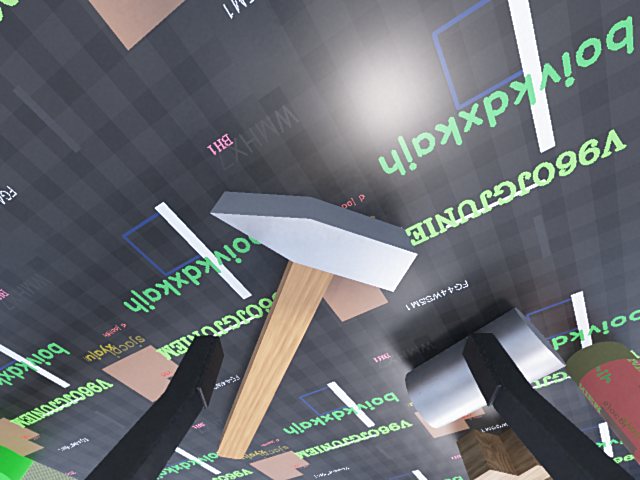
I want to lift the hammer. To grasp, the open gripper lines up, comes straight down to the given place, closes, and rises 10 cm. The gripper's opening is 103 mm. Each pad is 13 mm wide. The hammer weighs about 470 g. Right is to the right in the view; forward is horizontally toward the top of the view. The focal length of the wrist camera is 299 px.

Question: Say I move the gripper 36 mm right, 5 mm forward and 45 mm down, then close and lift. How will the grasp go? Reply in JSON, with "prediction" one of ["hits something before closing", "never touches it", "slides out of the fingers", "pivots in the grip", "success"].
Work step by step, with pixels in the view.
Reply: Open fingertips: [310, 270] and [499, 269]
Their height above the table: 18 mm
Way in: a finger hits the hammer at [307, 262].
Answer: {"prediction": "hits something before closing"}

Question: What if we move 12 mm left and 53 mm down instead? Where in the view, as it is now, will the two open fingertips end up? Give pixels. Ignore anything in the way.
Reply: [226, 270] and [406, 269]

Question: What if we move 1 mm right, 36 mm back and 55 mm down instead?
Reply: [256, 313] and [416, 312]

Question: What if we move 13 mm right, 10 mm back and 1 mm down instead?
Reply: [256, 359] and [488, 357]

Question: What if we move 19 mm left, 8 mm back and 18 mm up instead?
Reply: [162, 398] and [429, 395]

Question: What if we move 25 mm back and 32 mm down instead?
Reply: [245, 328] and [430, 326]

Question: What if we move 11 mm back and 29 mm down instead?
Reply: [241, 314] and [436, 312]

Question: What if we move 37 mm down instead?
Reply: [241, 288] and [435, 286]
